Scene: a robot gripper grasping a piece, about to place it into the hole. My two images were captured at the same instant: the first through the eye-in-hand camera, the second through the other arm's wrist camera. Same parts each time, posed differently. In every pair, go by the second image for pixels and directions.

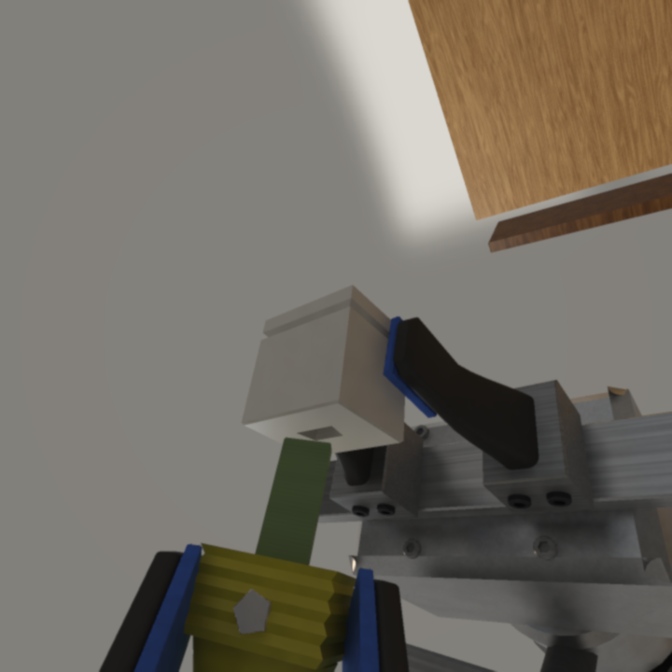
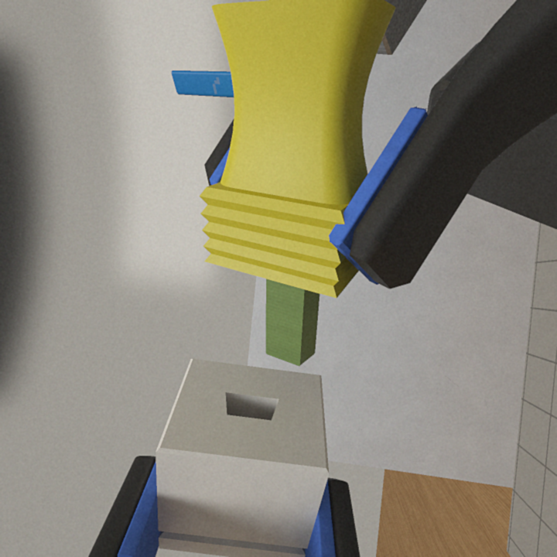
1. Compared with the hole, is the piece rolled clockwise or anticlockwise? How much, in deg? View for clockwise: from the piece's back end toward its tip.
clockwise, 26°

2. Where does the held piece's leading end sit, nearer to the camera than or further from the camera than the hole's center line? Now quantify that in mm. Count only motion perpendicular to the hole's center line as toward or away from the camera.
further, 7 mm

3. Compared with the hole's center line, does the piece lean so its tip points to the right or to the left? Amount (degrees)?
right, 6°
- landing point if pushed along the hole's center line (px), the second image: [283, 377]
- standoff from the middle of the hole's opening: 5 mm

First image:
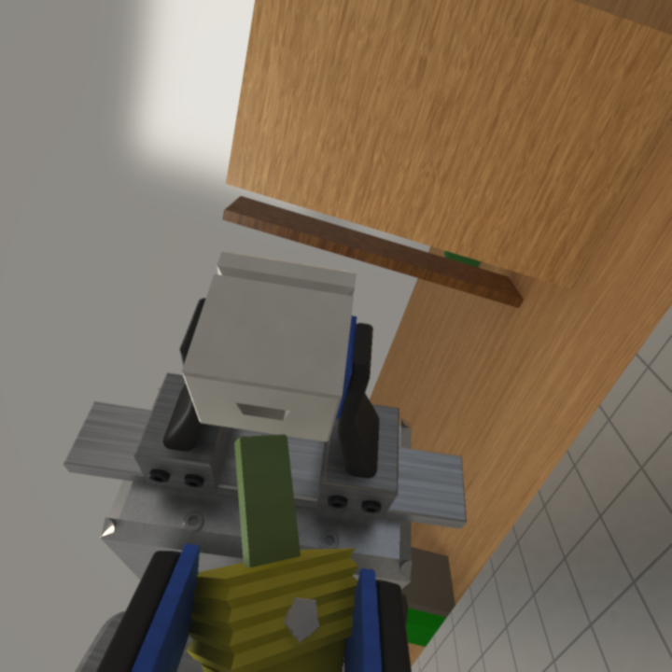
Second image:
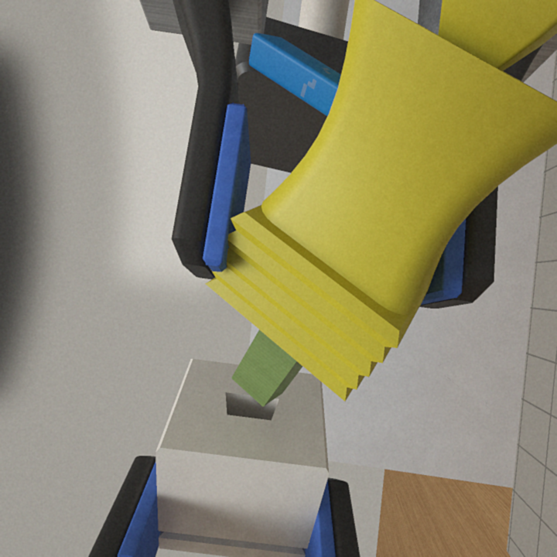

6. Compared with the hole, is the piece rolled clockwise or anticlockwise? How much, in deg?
clockwise, 28°

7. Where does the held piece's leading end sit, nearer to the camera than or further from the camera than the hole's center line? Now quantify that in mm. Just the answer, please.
0 mm

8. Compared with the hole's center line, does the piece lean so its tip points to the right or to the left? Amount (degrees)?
left, 16°
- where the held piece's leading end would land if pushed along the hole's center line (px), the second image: [251, 405]
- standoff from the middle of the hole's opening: 4 mm

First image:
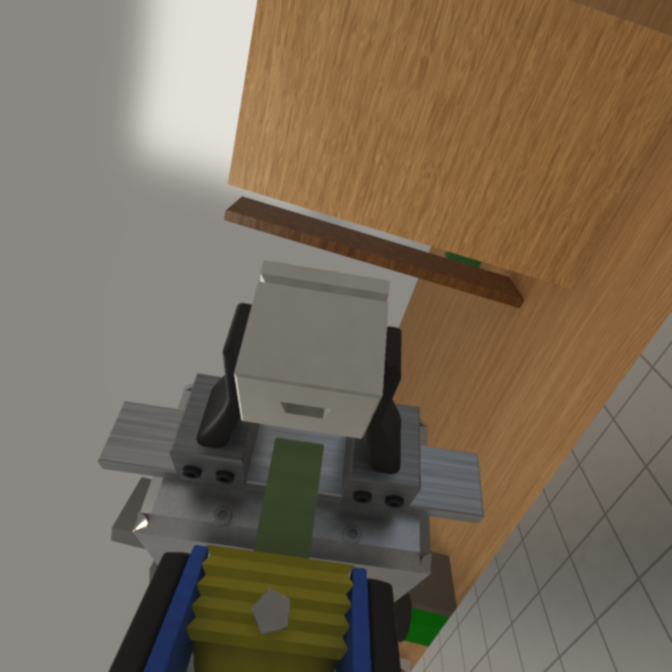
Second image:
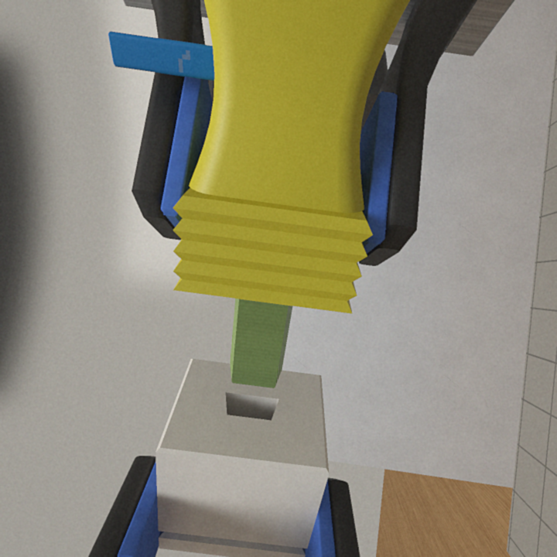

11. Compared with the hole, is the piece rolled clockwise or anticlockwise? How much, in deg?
0°

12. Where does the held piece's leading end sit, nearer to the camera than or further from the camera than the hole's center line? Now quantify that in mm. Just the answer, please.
0 mm

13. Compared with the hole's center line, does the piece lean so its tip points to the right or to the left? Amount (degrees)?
0°
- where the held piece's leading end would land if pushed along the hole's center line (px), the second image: [250, 406]
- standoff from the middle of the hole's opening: 6 mm

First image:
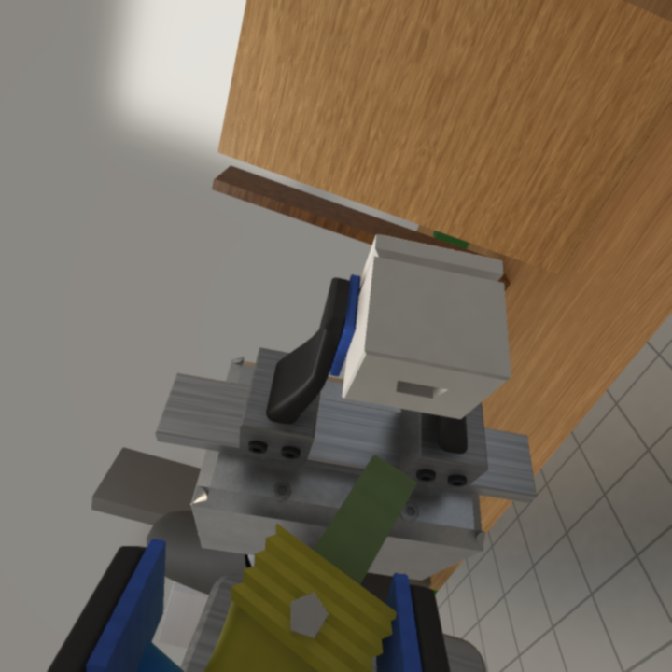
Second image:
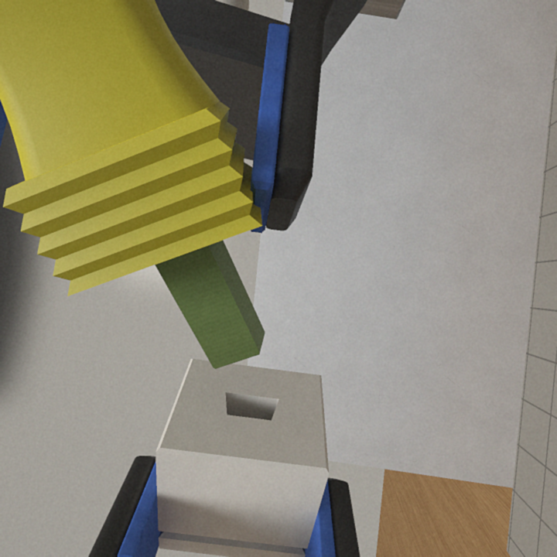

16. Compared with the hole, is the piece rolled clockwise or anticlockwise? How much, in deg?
anticlockwise, 7°

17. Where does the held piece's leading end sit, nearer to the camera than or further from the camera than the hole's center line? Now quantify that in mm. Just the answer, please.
nearer, 3 mm

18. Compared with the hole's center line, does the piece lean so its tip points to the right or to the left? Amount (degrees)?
right, 27°
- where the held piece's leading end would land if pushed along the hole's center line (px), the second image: [230, 423]
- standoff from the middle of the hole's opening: 12 mm

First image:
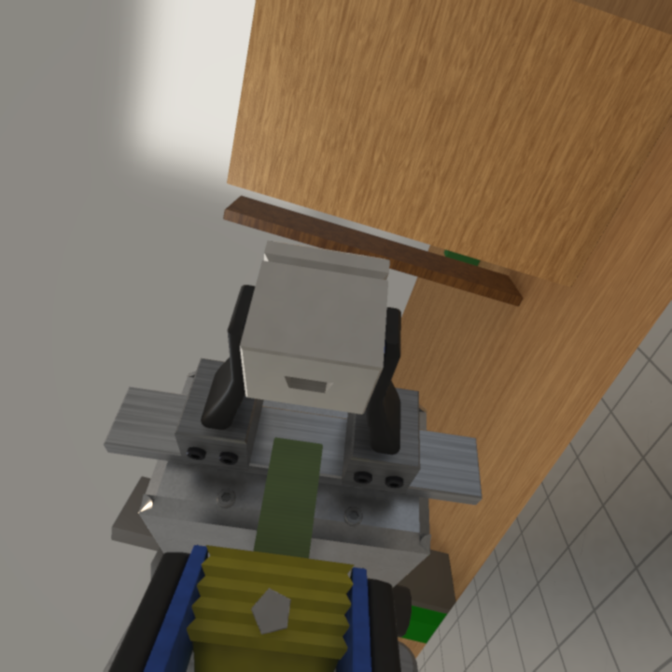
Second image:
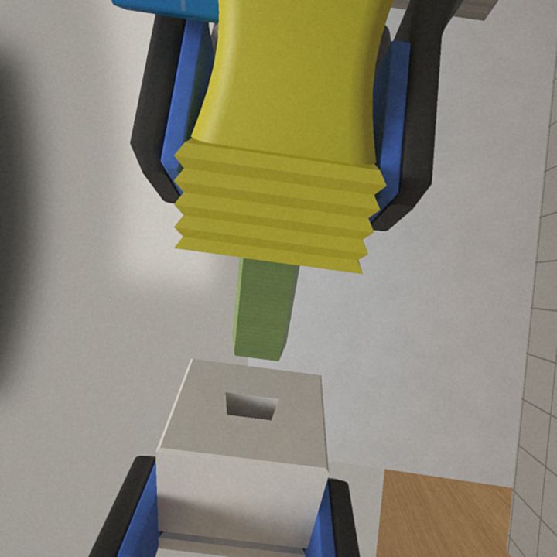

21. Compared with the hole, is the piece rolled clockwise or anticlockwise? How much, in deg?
0°

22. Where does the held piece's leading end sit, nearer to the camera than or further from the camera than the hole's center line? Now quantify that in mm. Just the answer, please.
0 mm

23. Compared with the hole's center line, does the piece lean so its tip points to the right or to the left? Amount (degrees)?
0°
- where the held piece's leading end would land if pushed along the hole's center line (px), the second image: [250, 405]
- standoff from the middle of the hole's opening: 10 mm

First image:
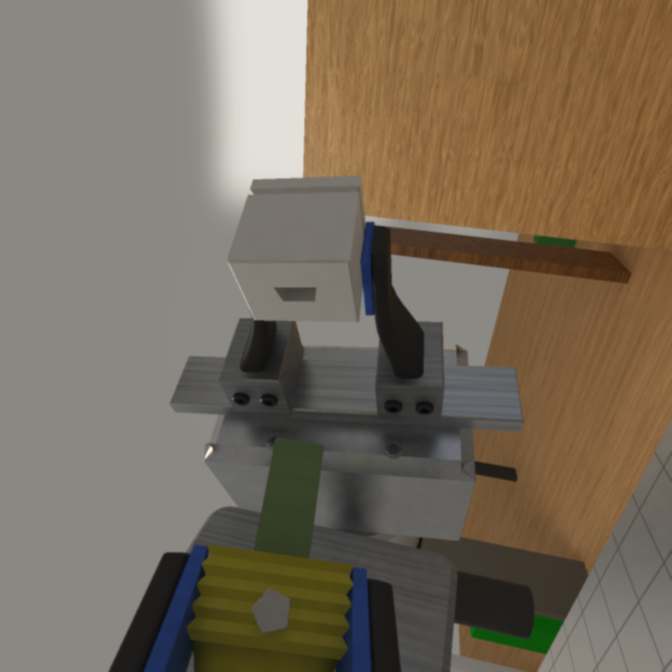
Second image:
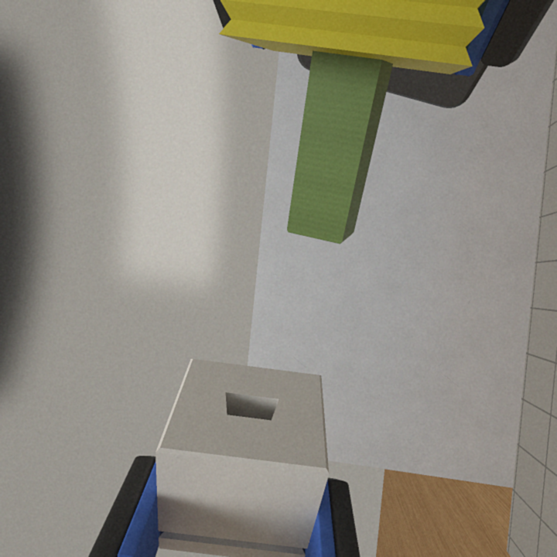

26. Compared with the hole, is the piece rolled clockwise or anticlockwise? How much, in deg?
clockwise, 14°

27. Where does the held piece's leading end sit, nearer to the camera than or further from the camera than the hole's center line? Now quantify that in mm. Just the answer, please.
nearer, 1 mm

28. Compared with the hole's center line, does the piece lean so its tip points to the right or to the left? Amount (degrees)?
0°
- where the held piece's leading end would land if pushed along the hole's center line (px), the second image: [282, 418]
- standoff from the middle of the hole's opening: 28 mm
